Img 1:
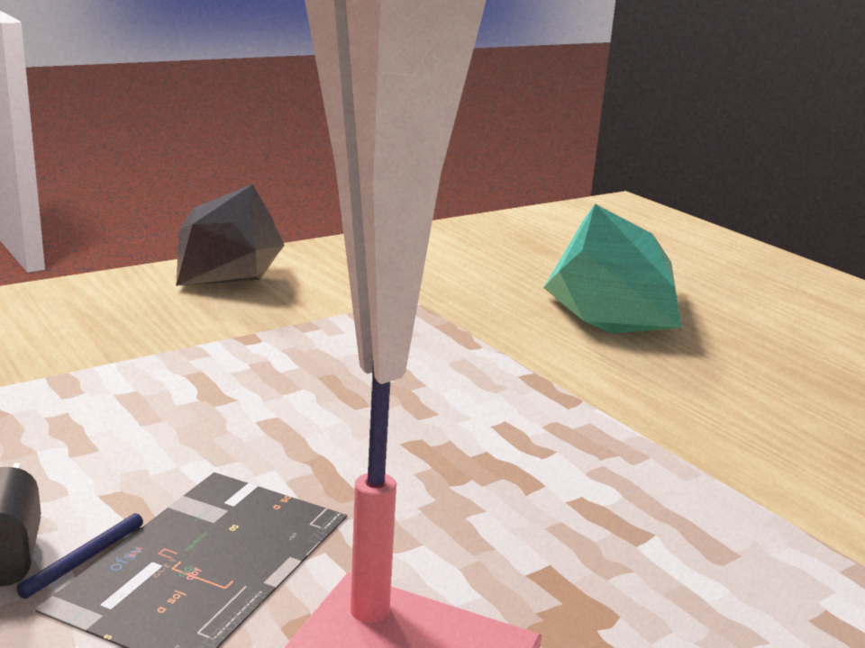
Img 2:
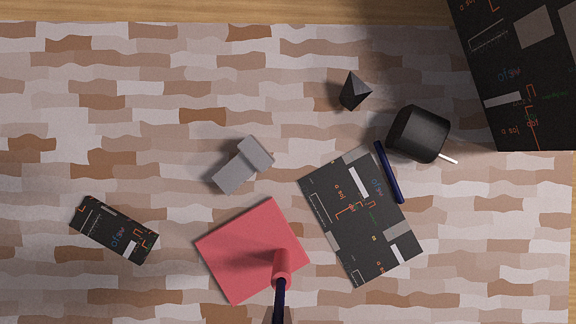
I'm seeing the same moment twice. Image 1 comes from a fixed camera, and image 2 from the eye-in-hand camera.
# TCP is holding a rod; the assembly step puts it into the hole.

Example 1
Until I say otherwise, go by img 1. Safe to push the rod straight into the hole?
Yes. It's lined up and straight, so slide it straight in.

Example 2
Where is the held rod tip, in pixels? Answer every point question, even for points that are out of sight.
x=376, y=481

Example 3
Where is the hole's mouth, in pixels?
x=375, y=482

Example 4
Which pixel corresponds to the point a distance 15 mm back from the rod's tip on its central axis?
x=378, y=433

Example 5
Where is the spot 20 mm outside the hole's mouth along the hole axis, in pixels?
x=378, y=417

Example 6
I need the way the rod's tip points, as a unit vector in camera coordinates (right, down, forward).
[-0.07, 0.91, 0.41]

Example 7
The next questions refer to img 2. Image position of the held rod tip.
x=280, y=282

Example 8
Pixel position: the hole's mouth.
x=281, y=282

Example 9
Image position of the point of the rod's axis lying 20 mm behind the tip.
x=279, y=299

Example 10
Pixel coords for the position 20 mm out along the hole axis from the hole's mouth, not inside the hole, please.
x=280, y=299

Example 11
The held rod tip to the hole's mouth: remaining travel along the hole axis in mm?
0 mm

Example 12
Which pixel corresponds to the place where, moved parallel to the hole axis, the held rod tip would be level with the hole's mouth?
x=280, y=282

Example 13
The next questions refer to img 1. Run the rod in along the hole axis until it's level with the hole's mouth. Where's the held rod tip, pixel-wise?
x=376, y=482
